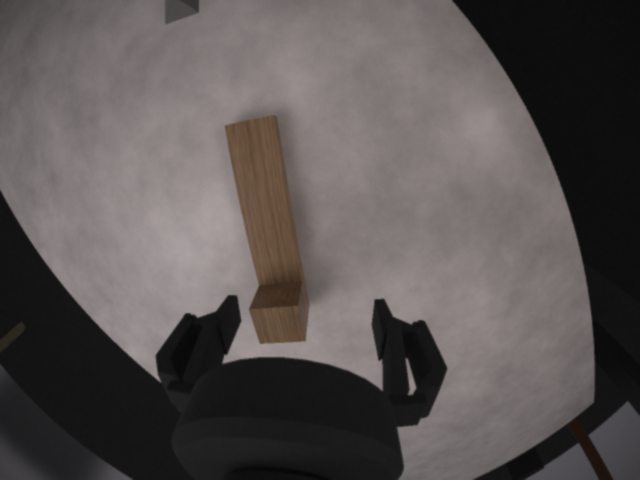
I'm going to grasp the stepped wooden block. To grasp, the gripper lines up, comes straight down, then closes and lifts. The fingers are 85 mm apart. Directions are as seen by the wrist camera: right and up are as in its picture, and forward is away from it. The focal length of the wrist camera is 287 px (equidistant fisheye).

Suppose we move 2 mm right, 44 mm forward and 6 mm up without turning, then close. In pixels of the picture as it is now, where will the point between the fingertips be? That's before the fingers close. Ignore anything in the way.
(310, 290)

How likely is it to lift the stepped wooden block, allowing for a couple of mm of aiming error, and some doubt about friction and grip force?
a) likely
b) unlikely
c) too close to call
c

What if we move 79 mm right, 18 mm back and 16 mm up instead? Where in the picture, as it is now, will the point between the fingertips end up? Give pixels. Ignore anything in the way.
(438, 289)

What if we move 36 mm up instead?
(304, 254)

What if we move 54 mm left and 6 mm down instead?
(223, 317)

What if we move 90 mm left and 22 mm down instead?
(177, 336)
